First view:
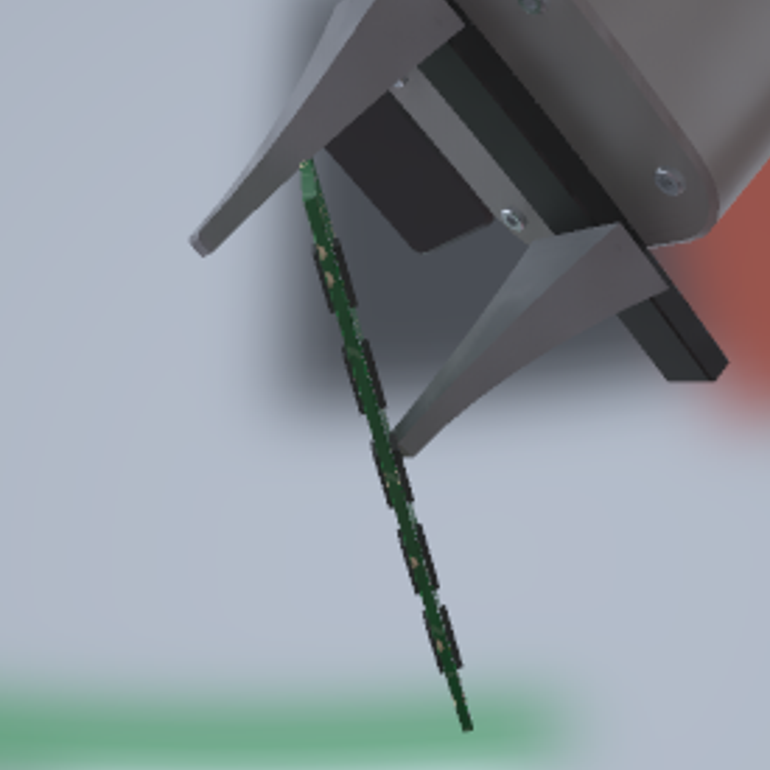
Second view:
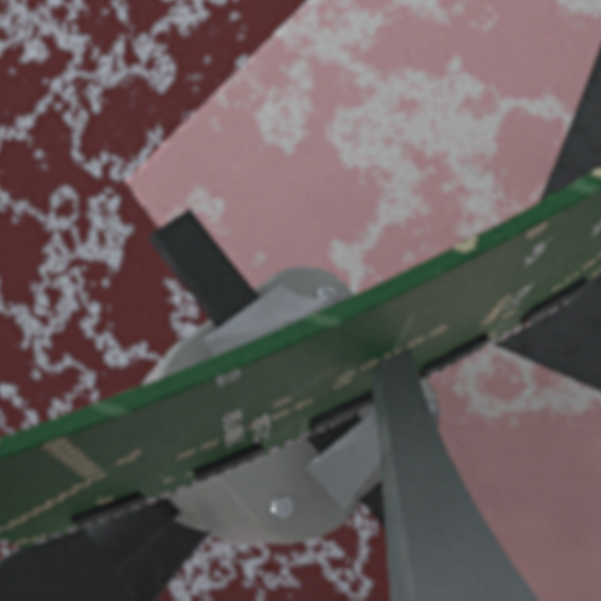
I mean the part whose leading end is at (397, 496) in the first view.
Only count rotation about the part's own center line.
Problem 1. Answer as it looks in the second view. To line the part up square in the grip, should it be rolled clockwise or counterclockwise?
Clockwise
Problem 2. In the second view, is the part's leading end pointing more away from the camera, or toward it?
Away
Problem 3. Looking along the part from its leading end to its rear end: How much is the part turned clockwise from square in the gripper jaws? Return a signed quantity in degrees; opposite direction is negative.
25
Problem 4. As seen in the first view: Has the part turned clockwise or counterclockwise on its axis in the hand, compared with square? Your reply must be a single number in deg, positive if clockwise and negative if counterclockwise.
25
